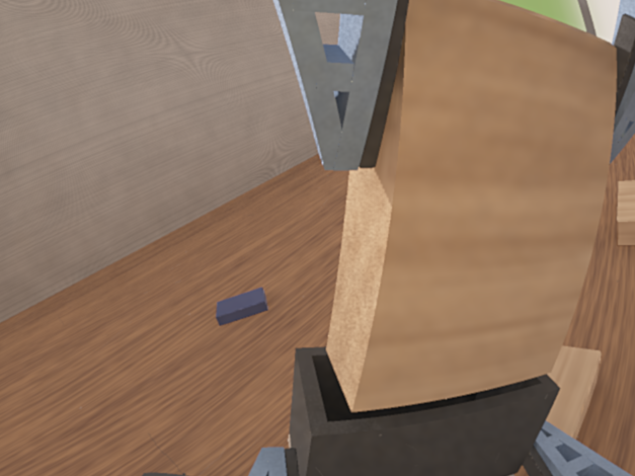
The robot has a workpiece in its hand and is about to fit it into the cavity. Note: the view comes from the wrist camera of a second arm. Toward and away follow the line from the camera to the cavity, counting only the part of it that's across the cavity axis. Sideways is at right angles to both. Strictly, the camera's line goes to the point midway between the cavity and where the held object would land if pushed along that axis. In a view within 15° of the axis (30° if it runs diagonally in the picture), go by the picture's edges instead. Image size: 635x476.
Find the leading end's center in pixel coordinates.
(444, 369)
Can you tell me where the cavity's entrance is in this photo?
(429, 374)
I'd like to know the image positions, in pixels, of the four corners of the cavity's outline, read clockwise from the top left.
(311, 355), (495, 335), (542, 383), (327, 422)
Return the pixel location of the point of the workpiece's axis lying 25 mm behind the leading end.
(479, 235)
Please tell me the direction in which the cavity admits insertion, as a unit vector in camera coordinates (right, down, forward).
[0.00, 0.98, 0.20]
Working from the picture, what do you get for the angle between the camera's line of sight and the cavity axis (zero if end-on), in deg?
54
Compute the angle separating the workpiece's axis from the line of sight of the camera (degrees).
57
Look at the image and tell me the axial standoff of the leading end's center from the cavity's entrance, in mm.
4
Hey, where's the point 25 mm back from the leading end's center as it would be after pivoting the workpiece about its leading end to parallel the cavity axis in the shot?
(472, 235)
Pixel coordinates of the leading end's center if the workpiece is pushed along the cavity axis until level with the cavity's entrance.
(439, 384)
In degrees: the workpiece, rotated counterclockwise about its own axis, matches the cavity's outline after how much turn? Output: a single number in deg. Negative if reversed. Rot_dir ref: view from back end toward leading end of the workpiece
-3
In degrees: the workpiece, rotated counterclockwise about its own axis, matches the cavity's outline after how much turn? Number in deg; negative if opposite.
-3
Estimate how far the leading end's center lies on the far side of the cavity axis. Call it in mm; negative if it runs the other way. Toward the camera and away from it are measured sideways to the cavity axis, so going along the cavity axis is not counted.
-3
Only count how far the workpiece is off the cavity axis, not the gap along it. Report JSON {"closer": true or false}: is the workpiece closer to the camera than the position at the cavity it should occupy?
{"closer": true}
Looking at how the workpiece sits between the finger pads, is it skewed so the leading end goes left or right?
left
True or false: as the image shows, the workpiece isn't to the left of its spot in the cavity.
True
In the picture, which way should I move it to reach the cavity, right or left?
left
